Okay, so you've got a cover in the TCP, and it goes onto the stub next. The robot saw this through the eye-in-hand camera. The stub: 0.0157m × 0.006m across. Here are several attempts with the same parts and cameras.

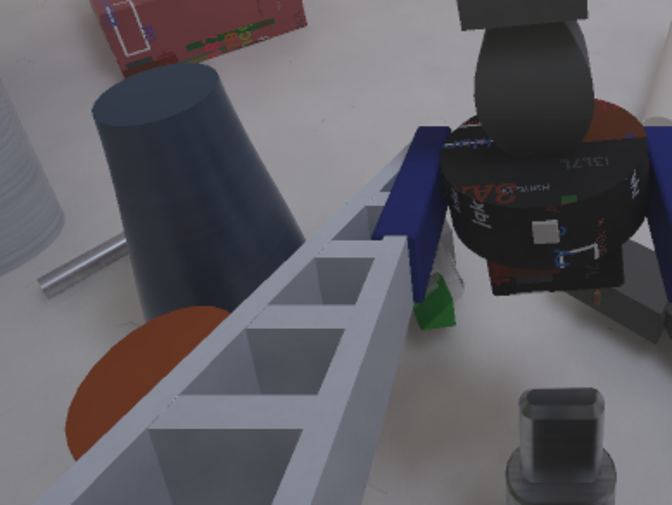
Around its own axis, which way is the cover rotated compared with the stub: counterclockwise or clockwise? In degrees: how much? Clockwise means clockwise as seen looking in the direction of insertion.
0°

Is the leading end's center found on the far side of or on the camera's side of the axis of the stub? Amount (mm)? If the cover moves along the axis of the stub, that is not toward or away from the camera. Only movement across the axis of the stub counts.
Far side, 11 mm

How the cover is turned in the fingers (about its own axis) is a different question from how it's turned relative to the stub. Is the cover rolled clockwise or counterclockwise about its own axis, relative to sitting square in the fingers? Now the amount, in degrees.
0°

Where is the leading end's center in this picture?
(557, 261)

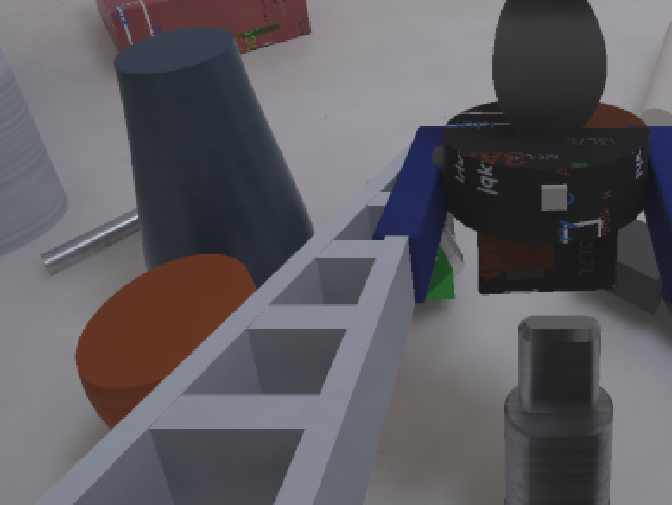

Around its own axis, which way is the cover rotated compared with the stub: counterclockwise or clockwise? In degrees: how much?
Counterclockwise, 4°

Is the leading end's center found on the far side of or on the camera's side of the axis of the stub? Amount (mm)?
0 mm

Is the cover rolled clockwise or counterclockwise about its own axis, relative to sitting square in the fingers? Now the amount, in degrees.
Counterclockwise, 4°

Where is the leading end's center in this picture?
(545, 266)

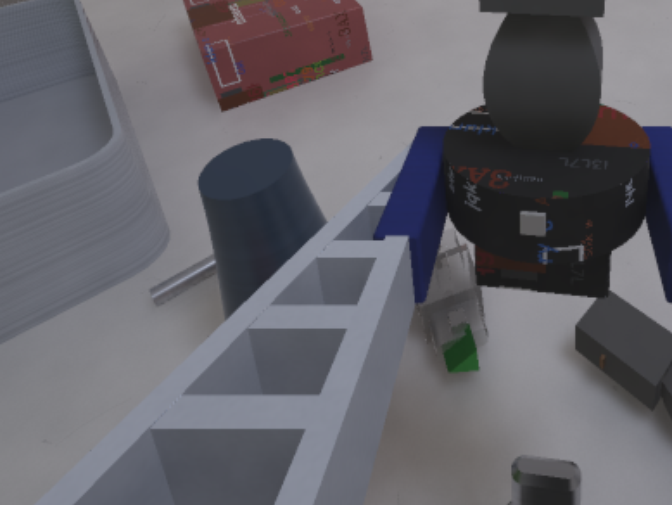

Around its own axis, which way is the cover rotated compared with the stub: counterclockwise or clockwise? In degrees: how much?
0°

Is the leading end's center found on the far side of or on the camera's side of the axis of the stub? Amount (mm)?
0 mm

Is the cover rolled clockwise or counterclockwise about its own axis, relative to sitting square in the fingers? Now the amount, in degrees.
Clockwise, 7°

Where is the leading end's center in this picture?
(545, 263)

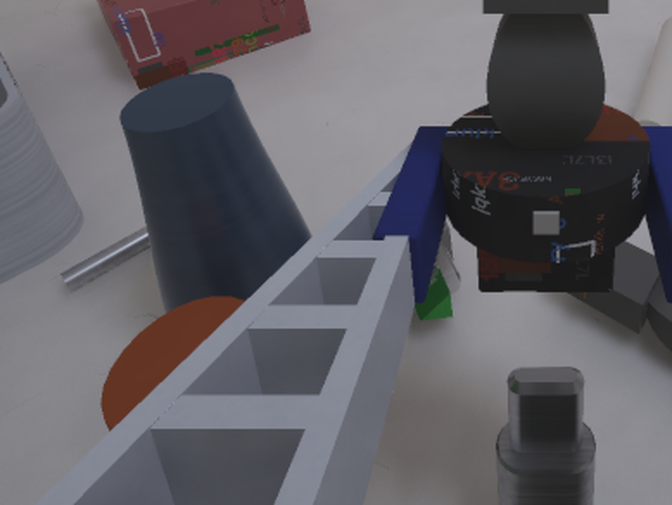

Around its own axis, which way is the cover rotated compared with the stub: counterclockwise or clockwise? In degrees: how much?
0°

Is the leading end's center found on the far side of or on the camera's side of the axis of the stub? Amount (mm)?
0 mm

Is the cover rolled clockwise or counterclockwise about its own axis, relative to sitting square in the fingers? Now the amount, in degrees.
0°

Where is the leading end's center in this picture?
(545, 263)

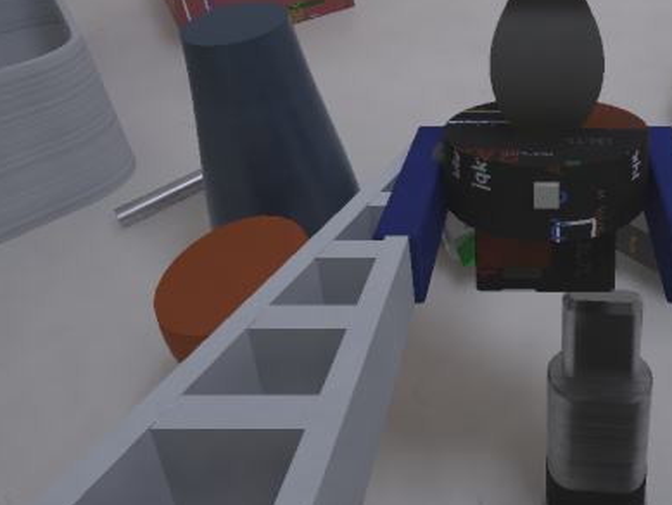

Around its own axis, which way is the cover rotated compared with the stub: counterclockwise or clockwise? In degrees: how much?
Counterclockwise, 4°

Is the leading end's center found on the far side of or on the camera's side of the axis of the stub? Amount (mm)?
Camera's side, 4 mm

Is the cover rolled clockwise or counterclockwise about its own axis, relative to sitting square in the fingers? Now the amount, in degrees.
0°

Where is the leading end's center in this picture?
(545, 267)

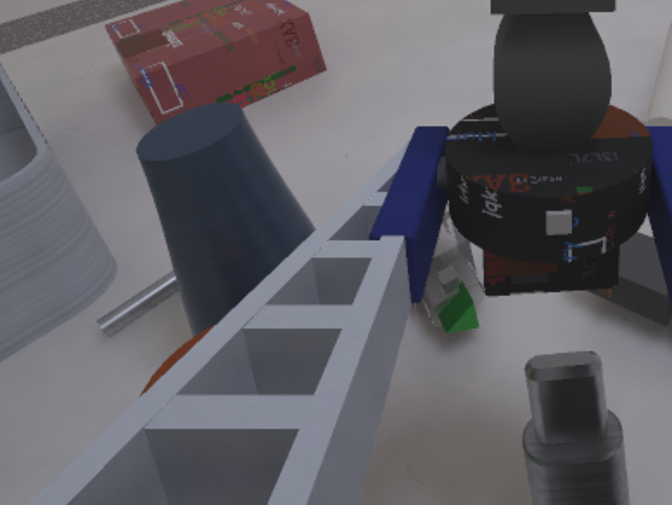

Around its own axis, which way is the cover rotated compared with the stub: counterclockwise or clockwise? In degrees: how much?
Counterclockwise, 5°

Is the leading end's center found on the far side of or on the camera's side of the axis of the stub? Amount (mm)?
Camera's side, 2 mm

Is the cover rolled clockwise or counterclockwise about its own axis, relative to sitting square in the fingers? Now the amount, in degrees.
Counterclockwise, 5°

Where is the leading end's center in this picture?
(548, 263)

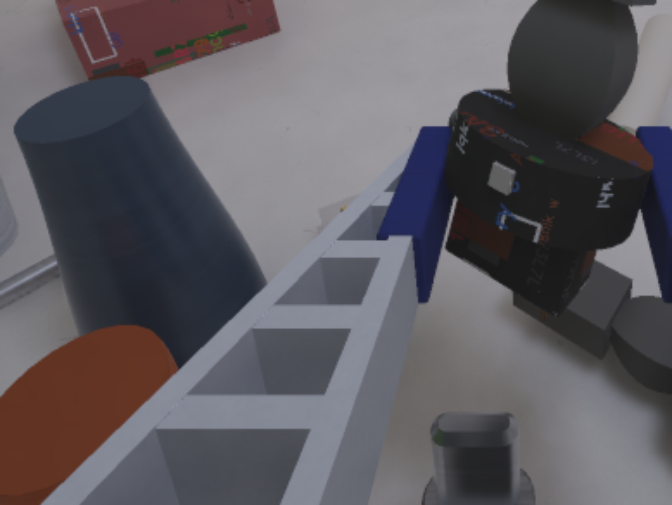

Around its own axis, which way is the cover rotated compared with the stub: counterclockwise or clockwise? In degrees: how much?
Clockwise, 28°

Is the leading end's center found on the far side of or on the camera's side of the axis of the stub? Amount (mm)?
Far side, 9 mm

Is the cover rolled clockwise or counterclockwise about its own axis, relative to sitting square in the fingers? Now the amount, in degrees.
Clockwise, 27°

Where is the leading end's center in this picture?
(516, 264)

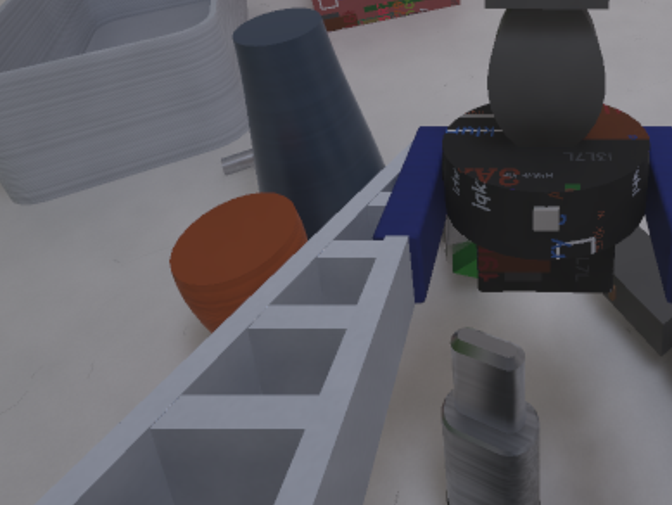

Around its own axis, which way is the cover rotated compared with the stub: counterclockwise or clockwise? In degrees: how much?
Counterclockwise, 22°

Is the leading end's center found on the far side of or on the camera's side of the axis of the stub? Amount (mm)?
Camera's side, 1 mm

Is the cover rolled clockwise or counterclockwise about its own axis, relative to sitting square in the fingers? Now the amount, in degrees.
0°

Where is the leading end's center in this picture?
(545, 264)
